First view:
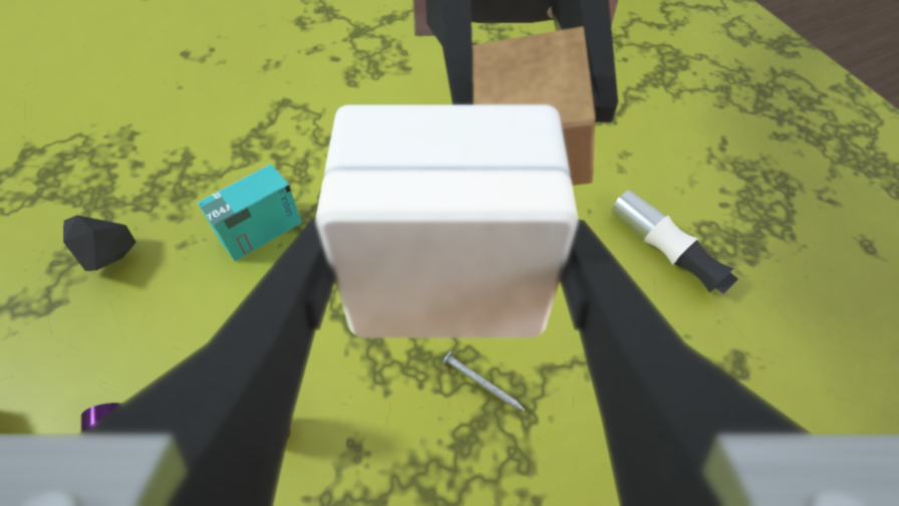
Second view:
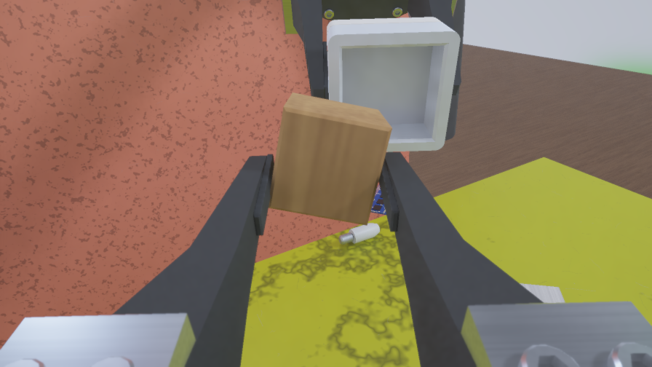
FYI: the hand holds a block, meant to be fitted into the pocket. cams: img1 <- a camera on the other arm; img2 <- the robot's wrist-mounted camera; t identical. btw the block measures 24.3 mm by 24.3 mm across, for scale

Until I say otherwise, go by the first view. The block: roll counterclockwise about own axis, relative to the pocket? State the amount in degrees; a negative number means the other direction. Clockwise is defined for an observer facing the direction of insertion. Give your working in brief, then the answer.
Across its leading end, its midline runs from [487, 168] to [590, 156]
Matched to the pocket, that would run from [486, 162] to [589, 163]
So it's rolled about 13° clockwise
Final answer: -13
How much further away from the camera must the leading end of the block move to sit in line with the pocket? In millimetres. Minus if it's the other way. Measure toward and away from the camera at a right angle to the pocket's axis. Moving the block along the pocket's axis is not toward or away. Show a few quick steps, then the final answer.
The first view: leading end at [537, 163], pocket at [447, 184]
The second view: leading end at [327, 142], pocket at [390, 97]
Let g be the gap along the axis, d the offset away from the first view's camera, and s the offset to the right in the first view
s ≈ 18.9 mm
In the first view it looks 4.8 mm out along the axis: 0.73 g - 0.68 d + 0.09 s = 4.8
In the second view it looks 3.9 mm out along the axis: 0.38 g + 0.78 d - 0.5 s = 3.9
Solving: g = 13.9 mm, d = 10.4 mm
Final answer: -10.4
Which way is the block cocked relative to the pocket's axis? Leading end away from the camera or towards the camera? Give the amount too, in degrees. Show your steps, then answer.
Leading end at [537, 163]
20 mm back along its center line: [532, 91]
If it were straight, that would be at [529, 104]
The difference has a component of 14.4 px towards the camera
At about 3.4 px/mm, that's 14.4 / 3.4 = 4.2 mm
Its rear end leans asin(4.2 / 20) = 12° that way, so its leading end points away from the camera
Final answer: Away, 12 degrees
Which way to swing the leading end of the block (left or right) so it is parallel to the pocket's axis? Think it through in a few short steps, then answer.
Leading end at [537, 163]
20 mm back along its center line: [532, 91]
If it were straight, that would be at [529, 104]
The difference has a component of 2.7 px right
At about 4.21 px/mm, that's 2.7 / 4.21 = 0.6 mm
Its rear end leans asin(0.6 / 20) = 2° that way, so its leading end points left
Final answer: Right
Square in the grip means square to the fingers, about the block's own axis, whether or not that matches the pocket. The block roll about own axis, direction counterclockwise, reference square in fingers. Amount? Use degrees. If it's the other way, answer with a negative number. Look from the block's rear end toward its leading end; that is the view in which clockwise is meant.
-13
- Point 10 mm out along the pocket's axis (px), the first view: [447, 148]
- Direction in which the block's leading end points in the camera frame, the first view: [-0.01, 0.91, -0.40]
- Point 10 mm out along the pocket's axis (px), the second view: [395, 109]
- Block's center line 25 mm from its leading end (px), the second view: [327, 169]
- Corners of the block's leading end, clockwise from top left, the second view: [295, 95], [374, 111], [356, 185], [282, 171]
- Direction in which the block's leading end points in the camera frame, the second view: [0.00, -0.34, 0.94]
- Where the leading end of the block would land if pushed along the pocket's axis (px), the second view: [326, 122]
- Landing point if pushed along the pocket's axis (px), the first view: [544, 210]
